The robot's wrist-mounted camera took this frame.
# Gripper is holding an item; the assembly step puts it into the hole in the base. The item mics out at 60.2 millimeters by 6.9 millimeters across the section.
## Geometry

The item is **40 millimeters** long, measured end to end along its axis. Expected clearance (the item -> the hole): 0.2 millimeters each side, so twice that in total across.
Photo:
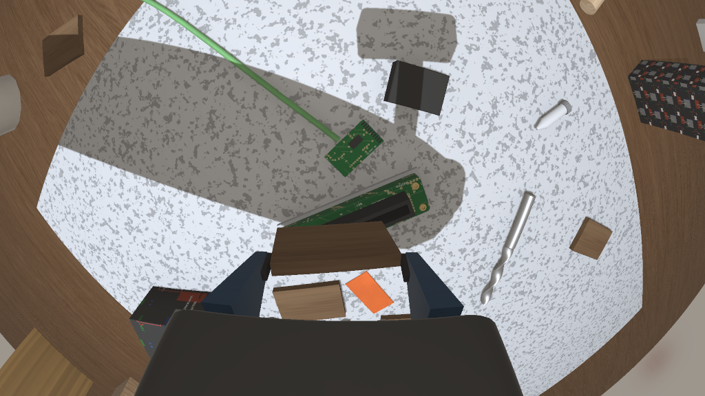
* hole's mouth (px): [367, 226]
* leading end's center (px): [330, 229]
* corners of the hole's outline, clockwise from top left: [324, 237], [407, 204], [410, 213], [329, 246]
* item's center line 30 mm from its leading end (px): [335, 255]
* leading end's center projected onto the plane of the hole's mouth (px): [330, 210]
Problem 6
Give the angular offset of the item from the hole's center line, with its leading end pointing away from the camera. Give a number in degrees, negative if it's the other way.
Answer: 1.6
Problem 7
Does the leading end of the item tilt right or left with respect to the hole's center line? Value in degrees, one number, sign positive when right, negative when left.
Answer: -5.0
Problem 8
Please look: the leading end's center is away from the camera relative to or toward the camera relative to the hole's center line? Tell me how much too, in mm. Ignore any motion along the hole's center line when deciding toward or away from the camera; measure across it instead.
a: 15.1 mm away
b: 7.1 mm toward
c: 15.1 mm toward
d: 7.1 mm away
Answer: c
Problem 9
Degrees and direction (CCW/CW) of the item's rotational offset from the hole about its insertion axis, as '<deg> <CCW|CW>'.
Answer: 22.4 CW
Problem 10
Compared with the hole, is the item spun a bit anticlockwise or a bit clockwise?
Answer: clockwise
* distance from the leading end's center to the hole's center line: 27.7 mm
